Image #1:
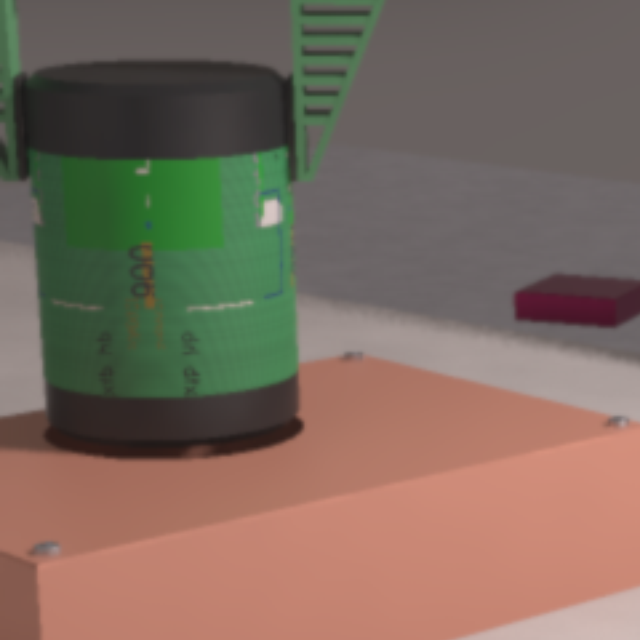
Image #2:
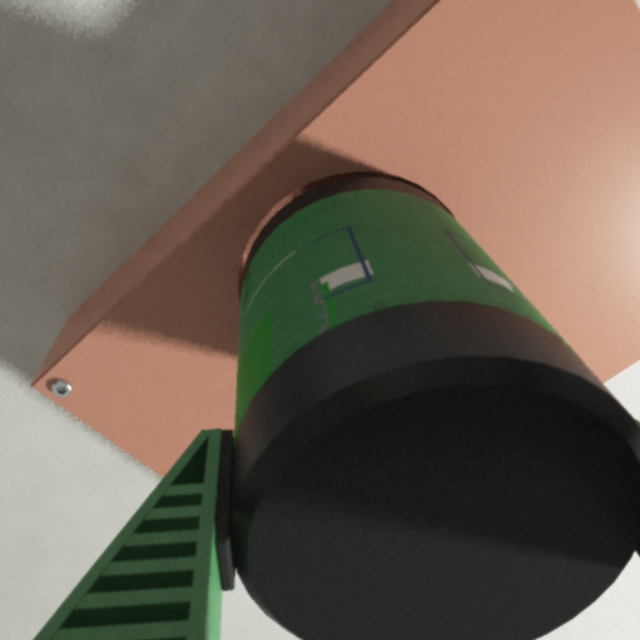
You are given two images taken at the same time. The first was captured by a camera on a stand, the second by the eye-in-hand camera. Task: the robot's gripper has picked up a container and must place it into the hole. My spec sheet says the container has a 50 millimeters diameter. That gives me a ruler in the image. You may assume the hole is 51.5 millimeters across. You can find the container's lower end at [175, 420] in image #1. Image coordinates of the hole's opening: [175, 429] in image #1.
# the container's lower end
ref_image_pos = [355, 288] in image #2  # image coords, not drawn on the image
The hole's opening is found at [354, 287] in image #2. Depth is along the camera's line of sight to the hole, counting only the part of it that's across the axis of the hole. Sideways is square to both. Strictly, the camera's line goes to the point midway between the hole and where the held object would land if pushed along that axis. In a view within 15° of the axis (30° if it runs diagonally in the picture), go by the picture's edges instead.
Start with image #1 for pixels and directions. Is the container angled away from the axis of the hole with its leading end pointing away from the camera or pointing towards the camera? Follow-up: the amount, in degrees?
0°

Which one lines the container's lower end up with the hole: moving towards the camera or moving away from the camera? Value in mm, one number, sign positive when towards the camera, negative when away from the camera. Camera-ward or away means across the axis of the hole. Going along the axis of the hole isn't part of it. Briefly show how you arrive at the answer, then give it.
Image #1: leading end at [175, 420], hole at [175, 429]
Image #2: leading end at [355, 288], hole at [354, 287]
Let g be the gap along the axis, d the offset away from image #1's camera, and s the offset to the right in image #1
s ≈ 0.0 mm
In image #1 it looks 1.6 mm out along the axis: 0.97 g + 0.24 d = 1.6
In image #2 it looks 0.2 mm out along the axis: 0.46 g - 0.87 d + 0.18 s = 0.2
Solving: g = 1.5 mm, d = 0.6 mm
Answer: 0.6
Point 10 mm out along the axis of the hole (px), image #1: [172, 380]
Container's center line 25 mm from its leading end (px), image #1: [168, 299]
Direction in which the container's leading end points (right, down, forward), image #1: [-0.02, 0.96, 0.27]
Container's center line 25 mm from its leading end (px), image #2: [376, 346]
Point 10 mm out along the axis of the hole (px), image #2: [361, 308]
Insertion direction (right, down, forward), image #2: [-0.05, -0.48, 0.87]
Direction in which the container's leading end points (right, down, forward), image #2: [-0.04, -0.48, 0.88]
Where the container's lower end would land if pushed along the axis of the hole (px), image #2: [354, 284]
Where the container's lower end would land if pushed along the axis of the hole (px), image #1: [175, 428]
